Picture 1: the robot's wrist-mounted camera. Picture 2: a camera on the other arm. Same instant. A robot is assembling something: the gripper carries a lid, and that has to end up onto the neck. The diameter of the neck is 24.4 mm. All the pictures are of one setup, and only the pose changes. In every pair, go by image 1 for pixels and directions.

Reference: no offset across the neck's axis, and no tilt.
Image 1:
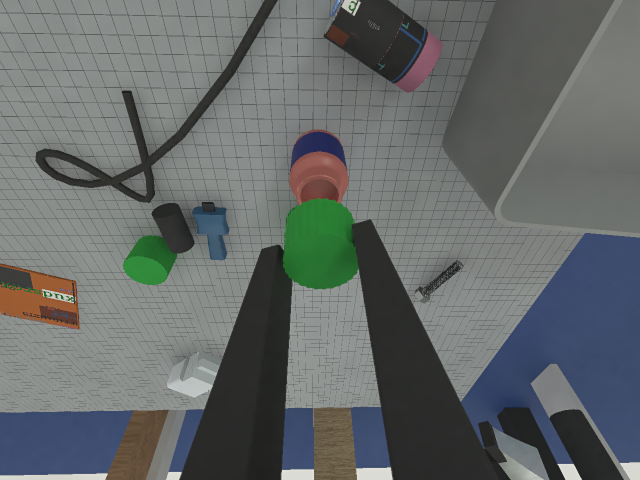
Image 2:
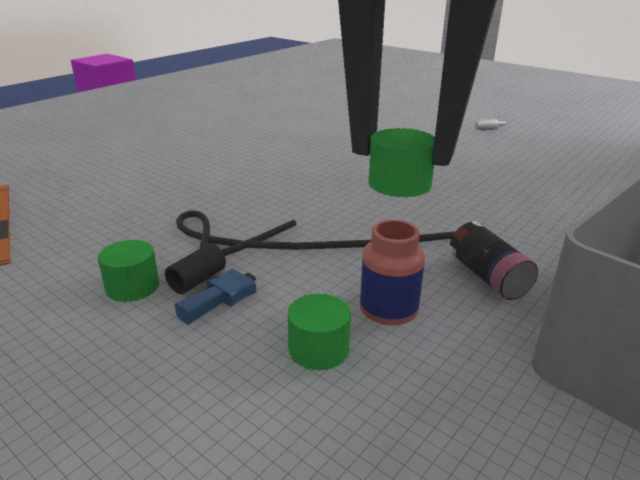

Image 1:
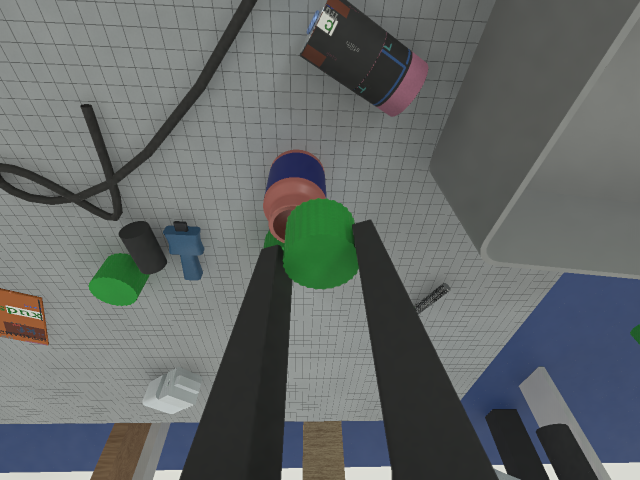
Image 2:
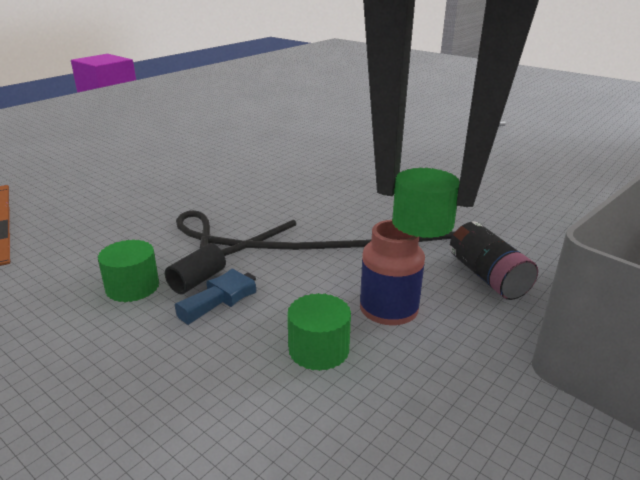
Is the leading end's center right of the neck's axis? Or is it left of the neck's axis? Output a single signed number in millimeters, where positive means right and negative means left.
12.3
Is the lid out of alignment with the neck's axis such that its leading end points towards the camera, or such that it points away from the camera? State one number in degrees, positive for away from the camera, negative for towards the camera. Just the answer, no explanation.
0
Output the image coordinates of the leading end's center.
[320, 227]

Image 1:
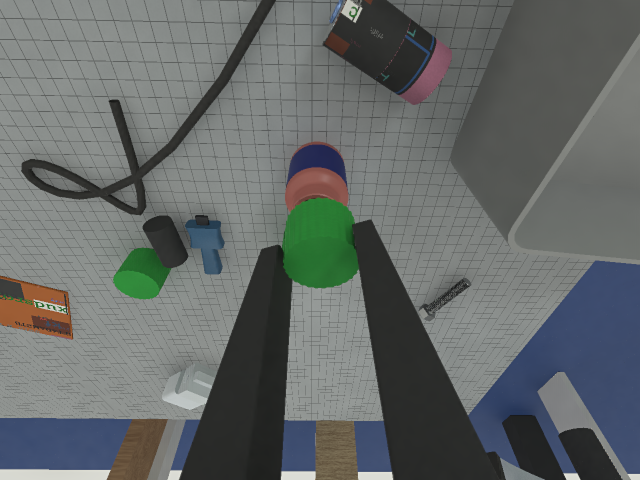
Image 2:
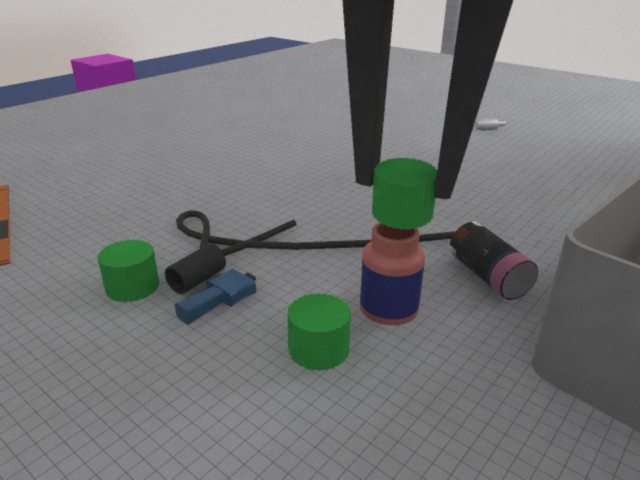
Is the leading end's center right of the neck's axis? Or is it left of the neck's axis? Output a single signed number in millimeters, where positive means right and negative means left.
1.9
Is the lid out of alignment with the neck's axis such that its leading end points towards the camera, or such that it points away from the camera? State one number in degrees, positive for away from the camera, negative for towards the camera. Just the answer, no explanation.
-4
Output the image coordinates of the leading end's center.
[320, 225]

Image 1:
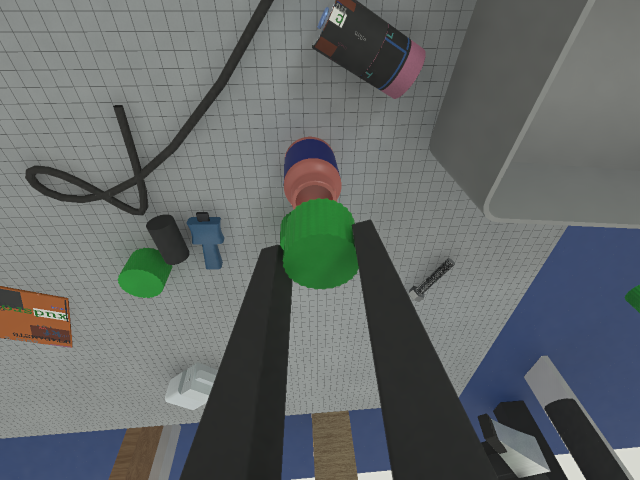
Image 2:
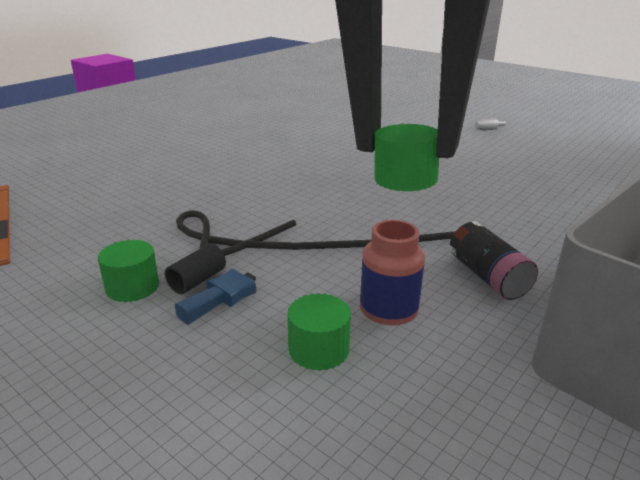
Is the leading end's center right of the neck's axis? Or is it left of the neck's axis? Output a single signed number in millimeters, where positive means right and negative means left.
1.4
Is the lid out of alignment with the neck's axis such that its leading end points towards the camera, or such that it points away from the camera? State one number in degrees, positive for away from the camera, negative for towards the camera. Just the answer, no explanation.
-1
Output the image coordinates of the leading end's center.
[320, 227]
